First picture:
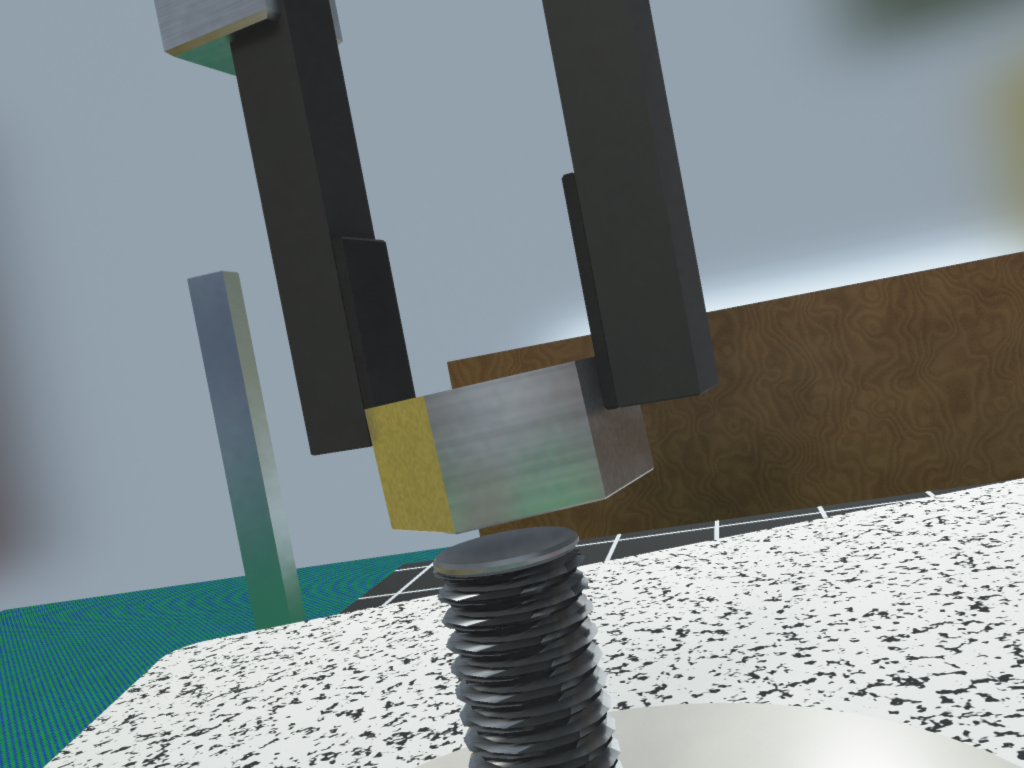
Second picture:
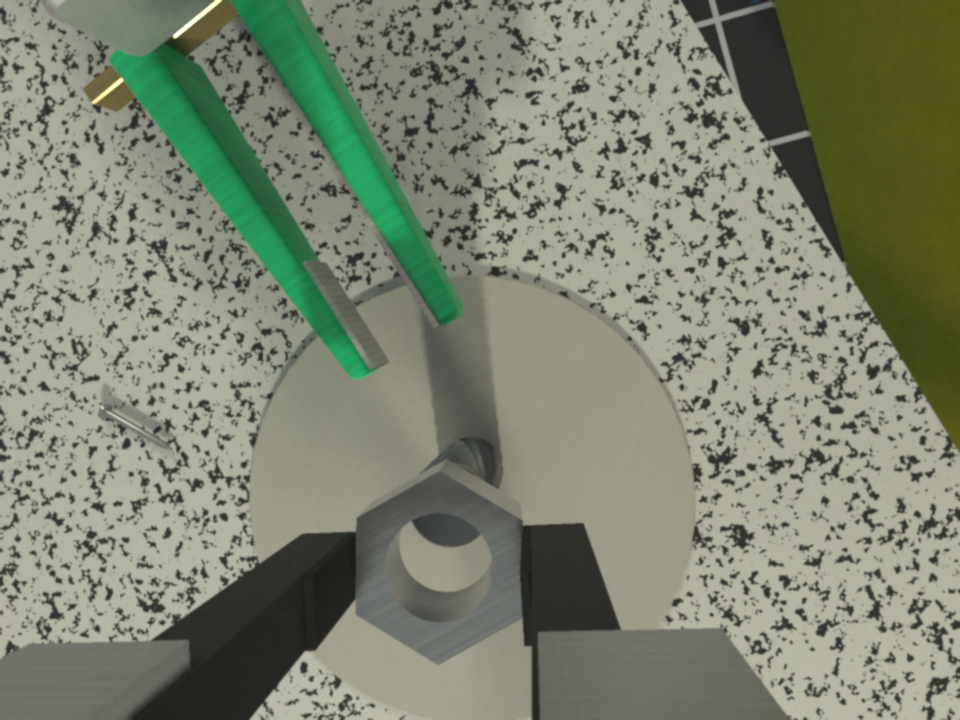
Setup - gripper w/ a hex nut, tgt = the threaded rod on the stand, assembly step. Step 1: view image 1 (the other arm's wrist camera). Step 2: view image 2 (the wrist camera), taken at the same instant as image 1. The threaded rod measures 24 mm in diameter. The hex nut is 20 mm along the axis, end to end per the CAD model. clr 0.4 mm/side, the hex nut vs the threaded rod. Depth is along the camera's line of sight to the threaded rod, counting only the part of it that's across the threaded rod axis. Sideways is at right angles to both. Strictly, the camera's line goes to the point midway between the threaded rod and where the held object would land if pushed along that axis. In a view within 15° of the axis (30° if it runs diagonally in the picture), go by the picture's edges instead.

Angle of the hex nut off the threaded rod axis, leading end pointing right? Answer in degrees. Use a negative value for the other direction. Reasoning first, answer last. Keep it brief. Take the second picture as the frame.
Leading end at (446, 544)
20 mm back along its center line: (438, 567)
If it were straight, that would be at (435, 567)
The difference has a component of 3.1 px right
At about 4.36 px/mm, that's 3.1 / 4.36 = 0.7 mm
Its tail end leans asin(0.7 / 20) = 2° that way, so its leading end points left
So: -2
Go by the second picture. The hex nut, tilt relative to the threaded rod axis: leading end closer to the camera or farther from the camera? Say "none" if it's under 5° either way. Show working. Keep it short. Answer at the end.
If it were straight, the hex nut would be seen about 17° from end-on
It's seen about 16° from end-on
Its tail end leans 17 - 16 = 1° closer to the camera, so its leading end points farther from the camera
So: none
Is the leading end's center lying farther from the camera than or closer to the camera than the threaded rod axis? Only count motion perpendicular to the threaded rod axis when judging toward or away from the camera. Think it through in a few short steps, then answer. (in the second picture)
The second picture: leading end at (446, 544), threaded rod at (449, 505)
The first picture: leading end at (524, 499), threaded rod at (504, 544)
Let g be the gap along the axis, d the offset away from the second picture's camera, and s the offset to the right in the second picture
s ≈ 4.2 mm
In the second picture it looks 8.8 mm out along the axis: 0.24 g + 0.97 d - 0.05 s = 8.8
In the first picture it looks 6.5 mm out along the axis: 0.98 g + 0.1 d + 0.16 s = 6.5
Solving: g = 5.1 mm, d = 8.0 mm
So: farther
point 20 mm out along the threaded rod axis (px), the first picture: (480, 418)
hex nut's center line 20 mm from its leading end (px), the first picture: (497, 381)
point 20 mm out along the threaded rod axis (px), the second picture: (438, 523)
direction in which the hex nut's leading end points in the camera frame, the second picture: [0.04, 0.02, 1.00]
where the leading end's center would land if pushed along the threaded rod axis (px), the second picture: (449, 538)
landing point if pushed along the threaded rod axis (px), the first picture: (530, 529)
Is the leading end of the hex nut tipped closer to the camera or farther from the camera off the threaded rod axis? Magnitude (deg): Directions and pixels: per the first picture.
closer, 1°
